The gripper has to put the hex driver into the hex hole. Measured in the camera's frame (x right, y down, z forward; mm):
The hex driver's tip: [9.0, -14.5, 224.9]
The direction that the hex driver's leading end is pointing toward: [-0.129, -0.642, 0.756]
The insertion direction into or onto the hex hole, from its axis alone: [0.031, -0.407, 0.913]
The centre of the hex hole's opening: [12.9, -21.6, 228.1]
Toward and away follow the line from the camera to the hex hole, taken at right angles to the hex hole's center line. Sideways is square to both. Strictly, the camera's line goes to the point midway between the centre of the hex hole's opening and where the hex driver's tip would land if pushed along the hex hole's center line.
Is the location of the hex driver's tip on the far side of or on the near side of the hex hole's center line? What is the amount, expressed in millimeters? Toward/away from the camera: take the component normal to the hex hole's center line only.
Far side, 4.9 mm
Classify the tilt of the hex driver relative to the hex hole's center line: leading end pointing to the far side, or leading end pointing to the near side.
Near side
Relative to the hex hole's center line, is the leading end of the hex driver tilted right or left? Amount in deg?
Left, 8°
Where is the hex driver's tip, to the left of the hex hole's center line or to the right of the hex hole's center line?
Left
